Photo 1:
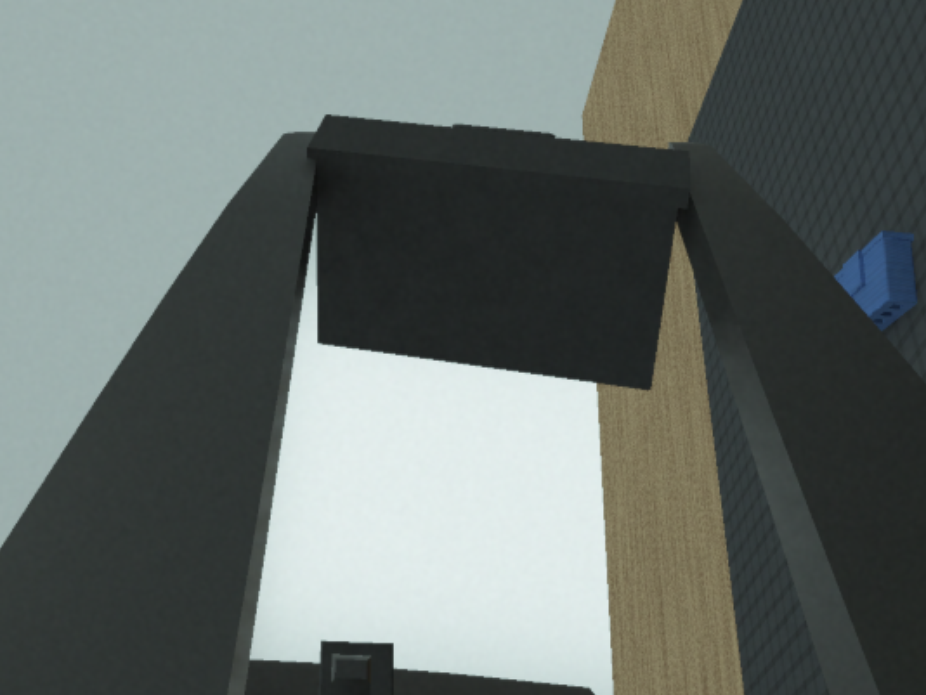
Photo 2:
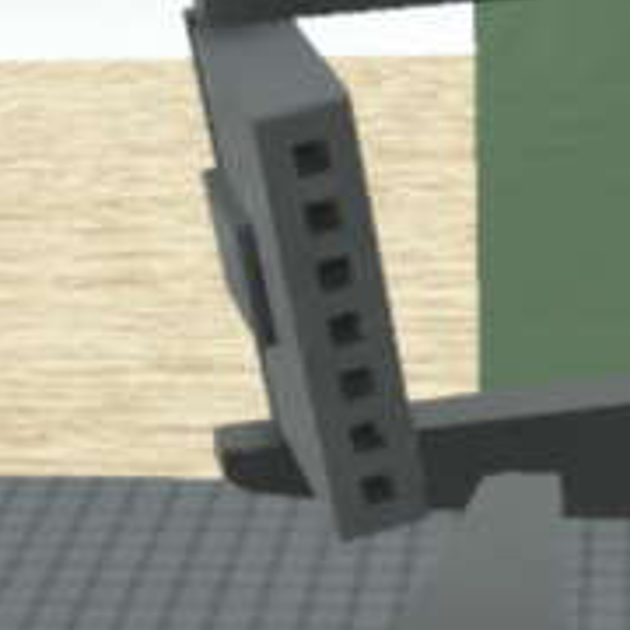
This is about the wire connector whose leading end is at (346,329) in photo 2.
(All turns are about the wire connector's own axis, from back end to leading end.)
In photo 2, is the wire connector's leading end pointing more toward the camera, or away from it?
toward
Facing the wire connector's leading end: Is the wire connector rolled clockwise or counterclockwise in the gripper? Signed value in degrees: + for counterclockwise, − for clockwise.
9.6
